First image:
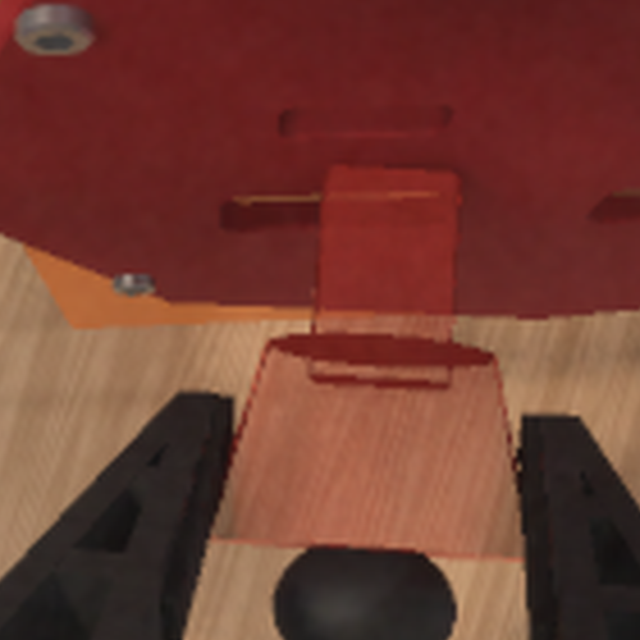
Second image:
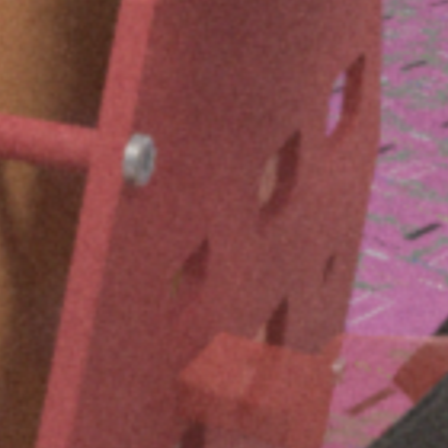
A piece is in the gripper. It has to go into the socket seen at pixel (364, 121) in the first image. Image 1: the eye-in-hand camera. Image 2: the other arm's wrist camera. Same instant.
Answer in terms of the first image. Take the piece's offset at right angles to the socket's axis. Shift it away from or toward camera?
Toward

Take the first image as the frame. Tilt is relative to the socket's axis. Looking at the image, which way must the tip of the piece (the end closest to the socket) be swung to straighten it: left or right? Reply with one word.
left

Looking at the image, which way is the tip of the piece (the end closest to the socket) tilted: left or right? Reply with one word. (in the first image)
right

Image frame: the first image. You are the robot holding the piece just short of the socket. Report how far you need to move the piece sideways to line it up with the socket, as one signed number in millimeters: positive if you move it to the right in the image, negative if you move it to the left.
-2 mm
